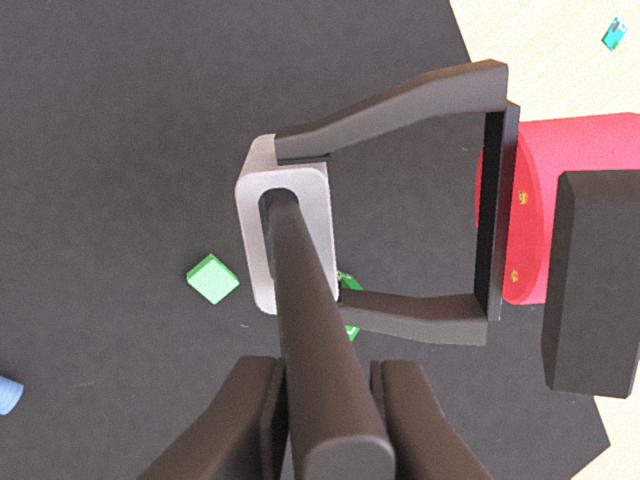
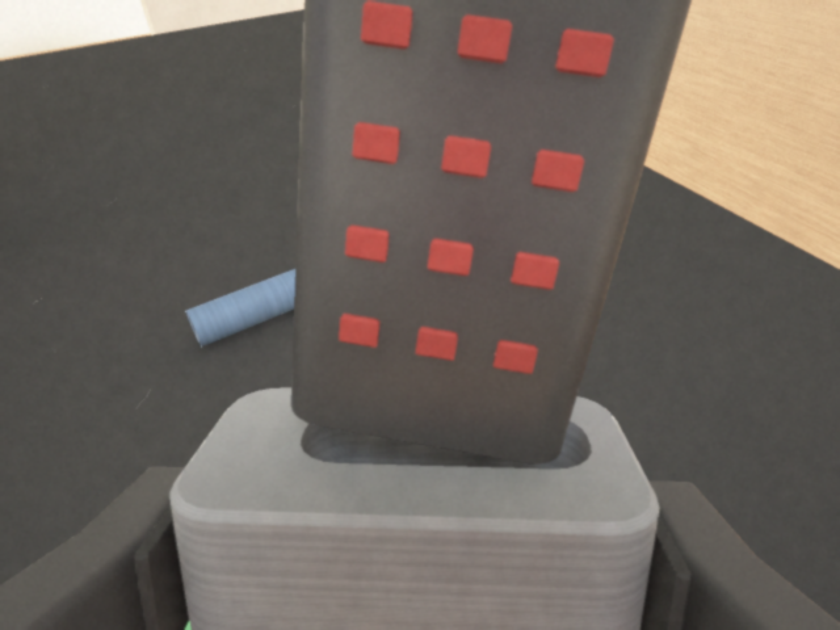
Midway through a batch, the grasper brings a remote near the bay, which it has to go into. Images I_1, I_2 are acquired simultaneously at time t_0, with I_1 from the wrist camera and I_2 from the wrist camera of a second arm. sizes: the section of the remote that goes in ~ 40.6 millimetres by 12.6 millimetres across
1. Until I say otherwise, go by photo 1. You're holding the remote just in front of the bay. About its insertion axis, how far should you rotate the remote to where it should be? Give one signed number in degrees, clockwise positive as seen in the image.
-4°

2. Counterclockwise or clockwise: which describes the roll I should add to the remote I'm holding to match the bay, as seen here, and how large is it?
Counterclockwise, 4°.

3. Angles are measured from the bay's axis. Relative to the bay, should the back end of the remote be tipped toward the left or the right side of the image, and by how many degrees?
Toward the left side, 5 degrees

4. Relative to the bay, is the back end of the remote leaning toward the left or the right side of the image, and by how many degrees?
Toward the right side, 5 degrees

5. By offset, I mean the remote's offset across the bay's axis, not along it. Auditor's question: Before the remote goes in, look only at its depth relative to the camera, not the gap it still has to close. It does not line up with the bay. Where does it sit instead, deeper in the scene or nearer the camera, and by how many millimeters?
Deeper in the scene, 2.7 mm

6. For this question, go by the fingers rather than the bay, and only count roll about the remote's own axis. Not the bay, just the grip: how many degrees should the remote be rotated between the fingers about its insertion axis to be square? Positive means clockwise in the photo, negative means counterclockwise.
2°

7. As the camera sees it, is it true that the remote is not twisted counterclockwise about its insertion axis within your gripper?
No

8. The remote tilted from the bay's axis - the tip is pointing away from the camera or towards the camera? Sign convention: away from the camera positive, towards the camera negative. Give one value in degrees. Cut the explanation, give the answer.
9

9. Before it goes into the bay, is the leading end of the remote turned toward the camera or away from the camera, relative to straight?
away
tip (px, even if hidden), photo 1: (286, 248)
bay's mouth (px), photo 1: (283, 238)
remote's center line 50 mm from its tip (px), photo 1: (298, 305)
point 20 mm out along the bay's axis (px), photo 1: (281, 263)
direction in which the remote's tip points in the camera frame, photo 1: [-0.14, -0.32, 0.94]
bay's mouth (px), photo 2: (444, 436)
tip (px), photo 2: (425, 420)
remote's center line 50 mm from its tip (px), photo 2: (481, 66)
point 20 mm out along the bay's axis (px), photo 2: (446, 314)
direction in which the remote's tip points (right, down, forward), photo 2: [-0.12, 0.89, 0.45]
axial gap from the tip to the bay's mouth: 3.3 mm
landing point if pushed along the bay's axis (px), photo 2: (425, 439)
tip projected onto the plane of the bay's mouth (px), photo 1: (287, 245)

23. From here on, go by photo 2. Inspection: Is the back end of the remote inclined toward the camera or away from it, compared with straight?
The back end is inclined 7° toward the camera.

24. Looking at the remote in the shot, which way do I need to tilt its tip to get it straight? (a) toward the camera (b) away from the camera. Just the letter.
a
